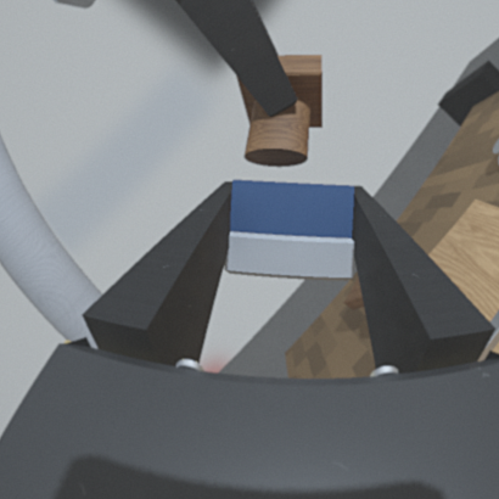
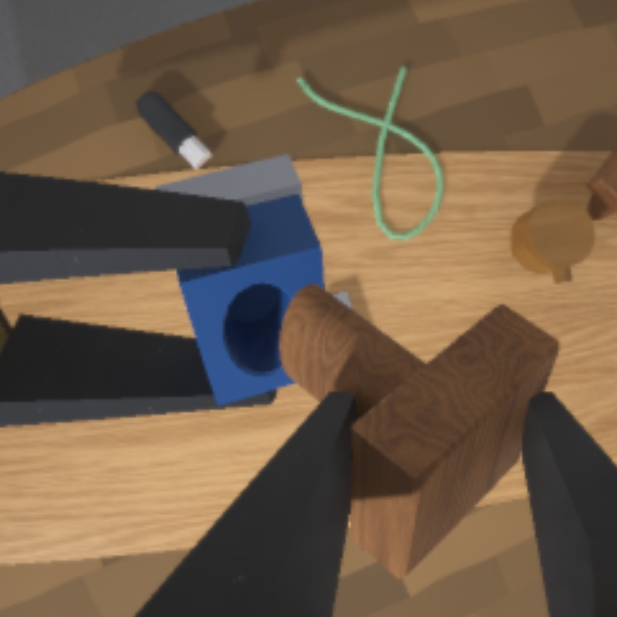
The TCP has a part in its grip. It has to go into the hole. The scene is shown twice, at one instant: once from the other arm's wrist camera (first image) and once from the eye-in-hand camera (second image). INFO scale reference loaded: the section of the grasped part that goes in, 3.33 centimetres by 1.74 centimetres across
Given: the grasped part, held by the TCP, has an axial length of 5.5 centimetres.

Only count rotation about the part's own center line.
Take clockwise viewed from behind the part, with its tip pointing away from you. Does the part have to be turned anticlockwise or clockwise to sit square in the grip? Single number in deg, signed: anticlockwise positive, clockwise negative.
10

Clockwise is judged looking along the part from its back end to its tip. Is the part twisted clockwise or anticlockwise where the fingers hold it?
clockwise

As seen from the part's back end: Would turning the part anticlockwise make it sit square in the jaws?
yes

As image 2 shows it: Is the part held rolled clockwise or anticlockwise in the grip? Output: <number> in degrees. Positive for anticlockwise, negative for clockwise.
-10
